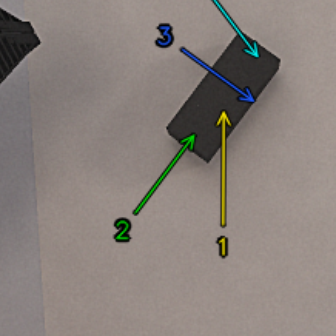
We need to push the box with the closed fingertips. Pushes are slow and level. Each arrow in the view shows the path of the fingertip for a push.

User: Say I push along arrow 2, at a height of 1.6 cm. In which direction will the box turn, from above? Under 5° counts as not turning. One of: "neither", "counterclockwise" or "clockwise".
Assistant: neither
